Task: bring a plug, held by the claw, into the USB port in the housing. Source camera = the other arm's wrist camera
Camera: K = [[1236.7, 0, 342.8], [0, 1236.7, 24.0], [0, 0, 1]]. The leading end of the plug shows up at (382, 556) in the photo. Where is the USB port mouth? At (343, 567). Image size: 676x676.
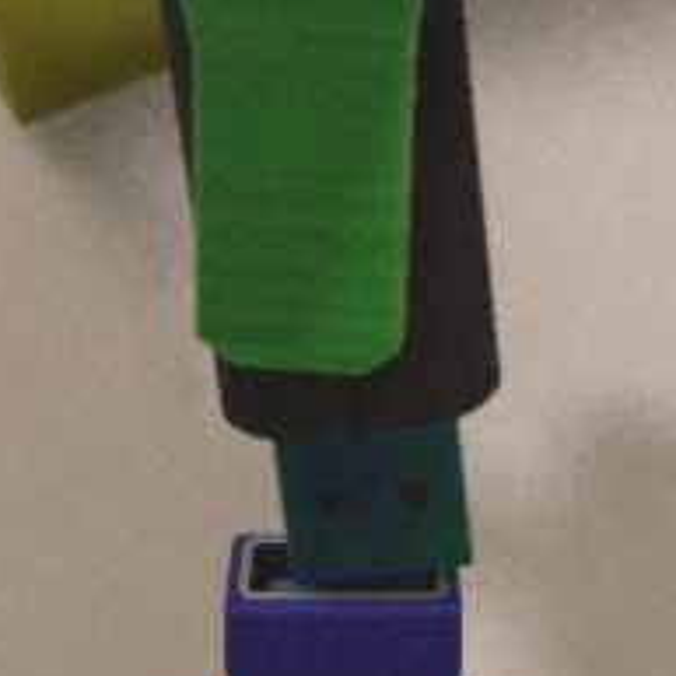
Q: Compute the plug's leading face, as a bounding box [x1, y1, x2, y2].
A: [292, 526, 475, 588]

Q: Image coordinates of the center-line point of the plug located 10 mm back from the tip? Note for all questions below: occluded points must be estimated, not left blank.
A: (365, 421)

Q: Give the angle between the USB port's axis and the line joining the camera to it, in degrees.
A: 53°

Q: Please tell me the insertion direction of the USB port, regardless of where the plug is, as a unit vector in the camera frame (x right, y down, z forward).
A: [0.00, 0.97, 0.24]

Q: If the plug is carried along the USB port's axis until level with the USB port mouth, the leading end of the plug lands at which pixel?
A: (382, 568)

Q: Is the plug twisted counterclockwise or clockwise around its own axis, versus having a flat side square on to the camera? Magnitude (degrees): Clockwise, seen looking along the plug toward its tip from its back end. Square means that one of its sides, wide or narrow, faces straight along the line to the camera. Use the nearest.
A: Clockwise, 2°

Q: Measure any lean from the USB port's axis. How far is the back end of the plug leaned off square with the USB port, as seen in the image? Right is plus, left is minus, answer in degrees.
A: -7°

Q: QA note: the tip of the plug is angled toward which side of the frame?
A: Right

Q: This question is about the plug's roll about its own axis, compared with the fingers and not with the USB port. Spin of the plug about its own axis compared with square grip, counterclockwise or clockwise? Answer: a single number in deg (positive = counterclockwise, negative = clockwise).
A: 8

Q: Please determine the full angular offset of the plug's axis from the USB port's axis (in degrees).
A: 7°
